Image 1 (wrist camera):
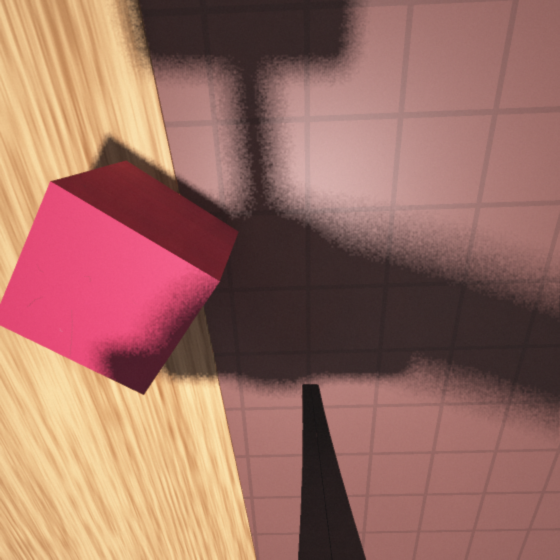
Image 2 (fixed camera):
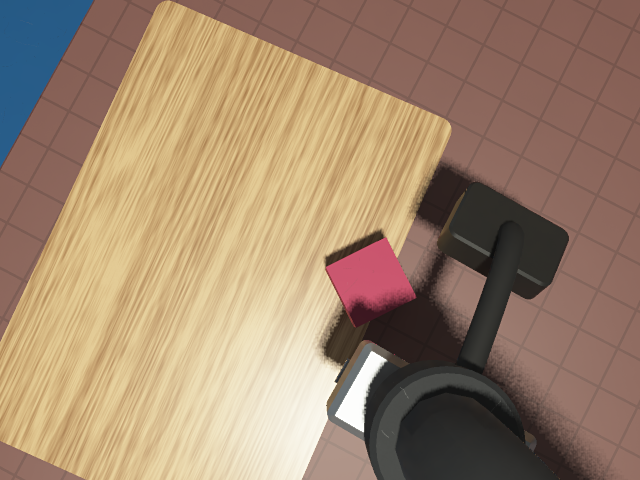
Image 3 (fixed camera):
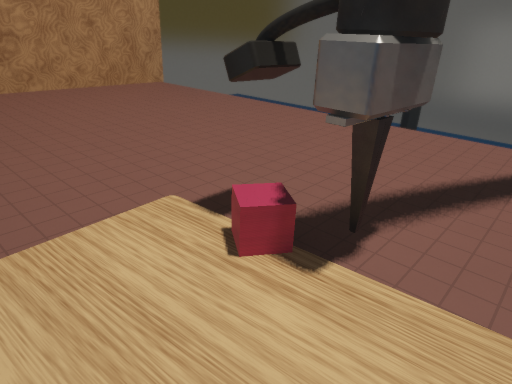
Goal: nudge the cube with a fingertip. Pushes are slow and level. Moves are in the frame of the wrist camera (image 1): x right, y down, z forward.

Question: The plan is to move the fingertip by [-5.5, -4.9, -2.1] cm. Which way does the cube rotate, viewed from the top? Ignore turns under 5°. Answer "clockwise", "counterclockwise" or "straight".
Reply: straight
